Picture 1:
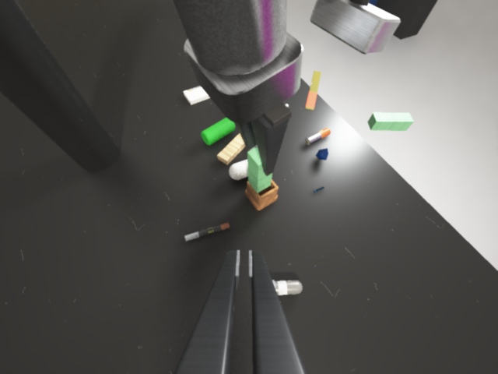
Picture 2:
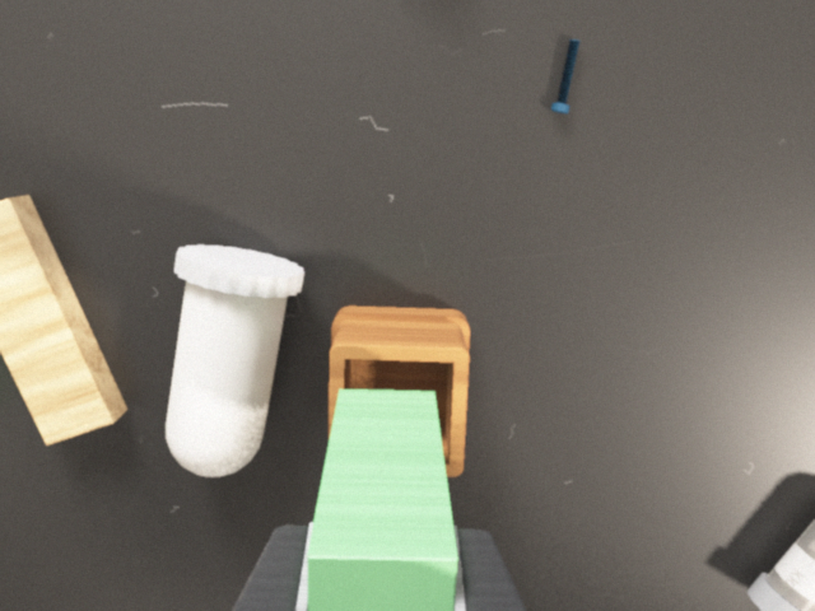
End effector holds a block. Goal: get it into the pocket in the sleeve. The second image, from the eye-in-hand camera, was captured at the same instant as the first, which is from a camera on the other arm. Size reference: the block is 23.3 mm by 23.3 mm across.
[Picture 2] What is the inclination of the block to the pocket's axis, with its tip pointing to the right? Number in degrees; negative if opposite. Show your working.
Tip at (385, 433)
50 mm back along its center line: (382, 548)
If it were straight, that would be at (376, 538)
The difference has a component of 6.7 px to the right
At about 5.43 px/mm, that's 6.7 / 5.43 = 1.2 mm
Its back end leans asin(1.2 / 50) = 1° that way, so its tip points to the left
=> -1
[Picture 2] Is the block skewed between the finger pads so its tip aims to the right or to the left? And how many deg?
0°
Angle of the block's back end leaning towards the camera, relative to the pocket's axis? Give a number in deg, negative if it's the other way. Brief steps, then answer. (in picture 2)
Tip at (385, 433)
50 mm back along its center line: (382, 548)
If it were straight, that would be at (376, 538)
The difference has a component of 10.0 px further from the camera
At about 4.9 px/mm, that's 10.0 / 4.9 = 2.0 mm
Its back end leans asin(2.0 / 50) = 2° that way, so its tip points nearer to the camera
=> -2
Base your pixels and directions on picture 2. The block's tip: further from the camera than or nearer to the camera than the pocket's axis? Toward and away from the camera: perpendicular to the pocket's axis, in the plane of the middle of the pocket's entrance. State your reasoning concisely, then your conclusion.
Picture 2: tip at (385, 433), pocket at (397, 412)
Picture 1: tip at (259, 183), pocket at (262, 184)
Let g be the gap along the axis, d the offset away from picture 2's camera, and s the offset to the right in picture 2
s ≈ -2.6 mm
In picture 2 it looks 5.3 mm out along the axis: 0.36 g + 0.93 d + 0.02 s = 5.3
In picture 1 it looks 1.4 mm out along the axis: 0.52 g - 0.54 d - 0.66 s = 1.4
Solving: g = 3.8 mm, d = 4.3 mm
=> Further
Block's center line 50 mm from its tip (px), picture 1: (260, 163)
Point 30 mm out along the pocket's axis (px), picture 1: (264, 173)
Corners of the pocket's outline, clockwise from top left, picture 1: (249, 182), (264, 174), (275, 187), (260, 196)
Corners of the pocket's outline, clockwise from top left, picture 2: (344, 358), (454, 362), (449, 464), (342, 460)
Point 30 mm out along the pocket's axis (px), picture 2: (395, 462)
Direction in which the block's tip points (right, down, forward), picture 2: [-0.01, -0.27, 0.96]
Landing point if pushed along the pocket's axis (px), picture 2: (386, 427)
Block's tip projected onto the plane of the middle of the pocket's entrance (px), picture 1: (259, 184)
